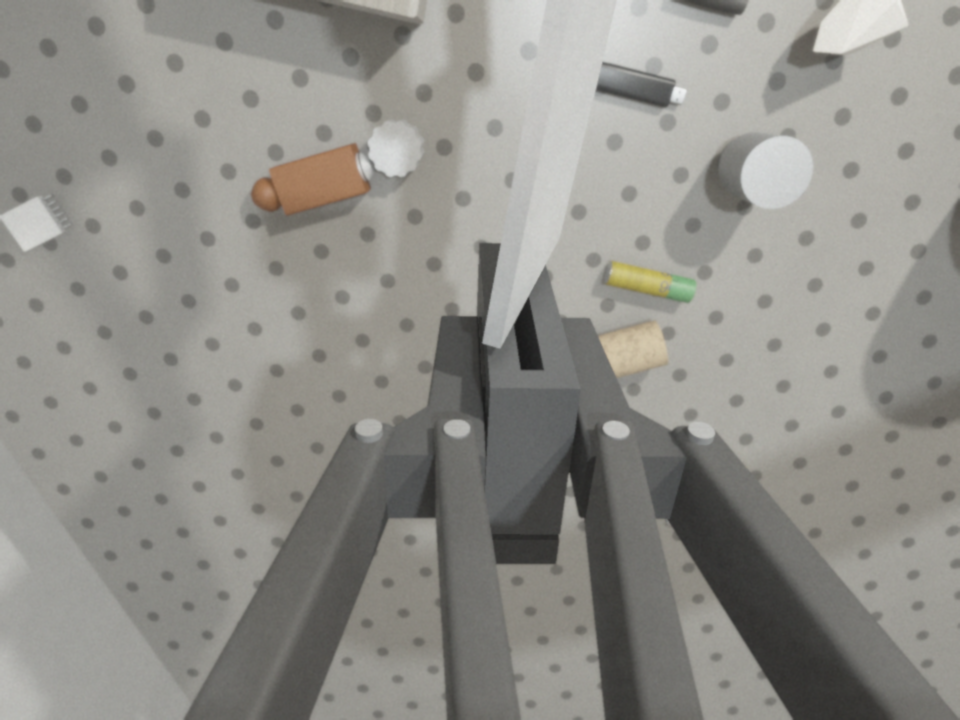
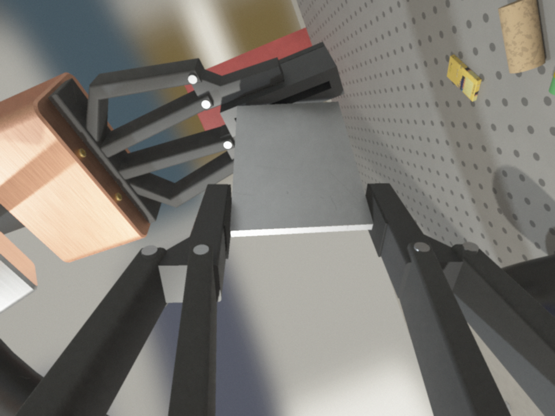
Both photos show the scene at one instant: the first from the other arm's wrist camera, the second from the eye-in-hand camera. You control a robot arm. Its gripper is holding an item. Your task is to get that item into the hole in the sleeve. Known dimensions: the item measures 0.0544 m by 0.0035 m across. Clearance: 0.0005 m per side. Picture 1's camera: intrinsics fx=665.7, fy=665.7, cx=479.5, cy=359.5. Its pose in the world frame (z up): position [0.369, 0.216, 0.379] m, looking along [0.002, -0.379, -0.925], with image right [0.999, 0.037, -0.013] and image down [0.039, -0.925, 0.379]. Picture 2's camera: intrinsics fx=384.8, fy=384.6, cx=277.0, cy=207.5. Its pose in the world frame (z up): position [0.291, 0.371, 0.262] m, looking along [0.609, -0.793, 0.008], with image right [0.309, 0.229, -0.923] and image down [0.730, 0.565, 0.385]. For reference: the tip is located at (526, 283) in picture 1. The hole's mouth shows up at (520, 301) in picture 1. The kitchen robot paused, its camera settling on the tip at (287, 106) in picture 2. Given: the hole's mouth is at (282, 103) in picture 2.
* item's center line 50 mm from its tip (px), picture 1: (580, 37)
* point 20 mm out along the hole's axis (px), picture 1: (526, 213)
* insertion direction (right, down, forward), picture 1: [-0.03, 0.85, 0.53]
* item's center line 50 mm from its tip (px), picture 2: (294, 166)
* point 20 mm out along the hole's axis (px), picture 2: (285, 119)
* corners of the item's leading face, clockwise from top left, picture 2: (237, 106), (338, 101), (337, 106), (237, 111)
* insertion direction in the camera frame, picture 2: [-0.07, -0.62, 0.78]
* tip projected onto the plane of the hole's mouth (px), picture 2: (287, 104)
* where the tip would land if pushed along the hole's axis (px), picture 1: (525, 296)
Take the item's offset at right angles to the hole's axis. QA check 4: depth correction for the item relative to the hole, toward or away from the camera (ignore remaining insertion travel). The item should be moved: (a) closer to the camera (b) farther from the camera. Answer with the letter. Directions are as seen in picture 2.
a
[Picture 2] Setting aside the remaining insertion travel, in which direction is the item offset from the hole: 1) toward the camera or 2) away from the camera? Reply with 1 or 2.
2
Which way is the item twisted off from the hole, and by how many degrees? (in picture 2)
Clockwise, 19°
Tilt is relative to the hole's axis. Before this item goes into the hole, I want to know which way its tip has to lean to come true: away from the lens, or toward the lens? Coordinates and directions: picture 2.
Away from the lens
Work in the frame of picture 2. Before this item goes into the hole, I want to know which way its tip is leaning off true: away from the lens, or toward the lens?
Toward the lens
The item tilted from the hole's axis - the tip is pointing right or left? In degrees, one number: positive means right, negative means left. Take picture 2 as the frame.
3
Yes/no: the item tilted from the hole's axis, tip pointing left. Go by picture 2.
no
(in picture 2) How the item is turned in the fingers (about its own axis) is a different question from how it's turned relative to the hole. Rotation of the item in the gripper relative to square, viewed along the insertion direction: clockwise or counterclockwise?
Counterclockwise
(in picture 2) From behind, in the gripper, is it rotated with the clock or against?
against
